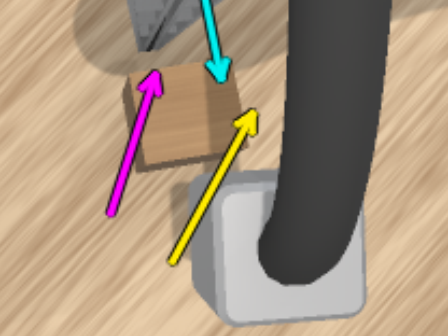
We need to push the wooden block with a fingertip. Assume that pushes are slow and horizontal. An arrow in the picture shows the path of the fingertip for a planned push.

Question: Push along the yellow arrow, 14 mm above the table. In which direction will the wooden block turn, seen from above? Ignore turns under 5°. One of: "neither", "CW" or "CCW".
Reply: CCW
